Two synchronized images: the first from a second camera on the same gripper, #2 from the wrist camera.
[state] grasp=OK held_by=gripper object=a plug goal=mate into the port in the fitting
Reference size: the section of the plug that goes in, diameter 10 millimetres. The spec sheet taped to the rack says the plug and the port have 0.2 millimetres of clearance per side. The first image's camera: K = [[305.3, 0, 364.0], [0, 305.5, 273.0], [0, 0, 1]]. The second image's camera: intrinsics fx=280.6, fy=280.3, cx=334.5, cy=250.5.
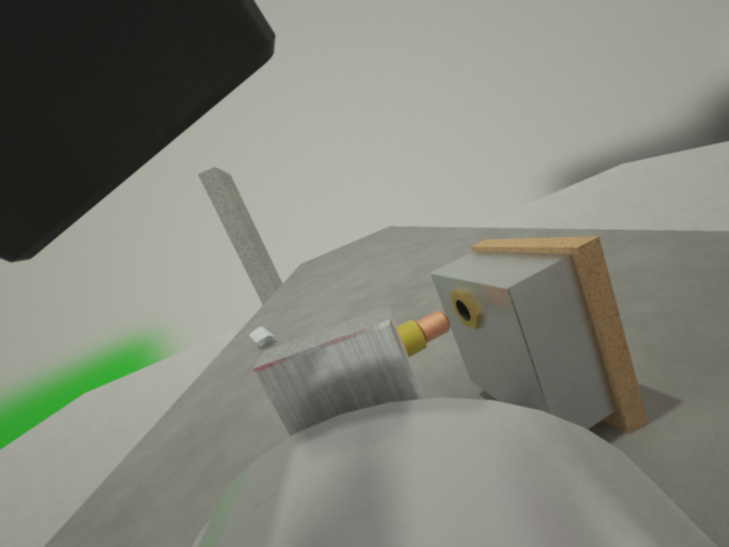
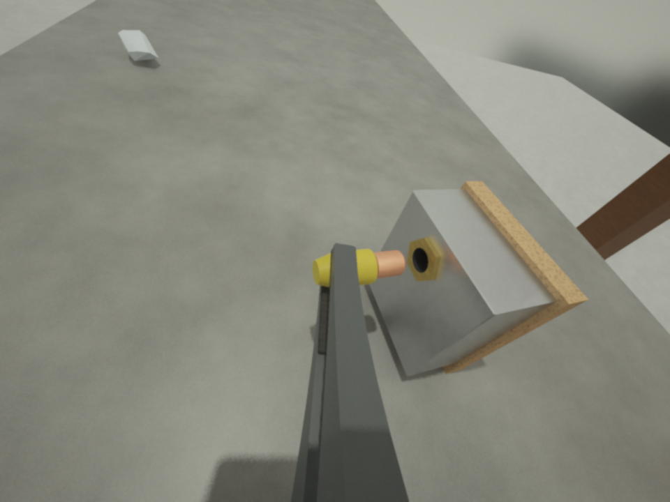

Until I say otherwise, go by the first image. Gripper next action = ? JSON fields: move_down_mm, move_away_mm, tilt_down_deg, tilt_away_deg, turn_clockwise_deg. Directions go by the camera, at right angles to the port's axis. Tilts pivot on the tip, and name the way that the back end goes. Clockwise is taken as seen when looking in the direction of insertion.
{"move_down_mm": 0.0, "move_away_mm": 0.1, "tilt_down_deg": 0, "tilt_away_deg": 0, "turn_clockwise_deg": 0}
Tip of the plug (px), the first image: (445, 319)
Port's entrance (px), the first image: (463, 310)
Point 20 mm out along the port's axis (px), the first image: (424, 330)
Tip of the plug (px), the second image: (400, 262)
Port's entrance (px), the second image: (420, 260)
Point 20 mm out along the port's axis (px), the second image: (376, 265)
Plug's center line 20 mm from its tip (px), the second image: (354, 267)
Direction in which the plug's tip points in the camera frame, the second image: [0.94, -0.09, 0.34]
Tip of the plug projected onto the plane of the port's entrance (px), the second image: (420, 260)
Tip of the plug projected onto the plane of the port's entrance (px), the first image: (463, 310)
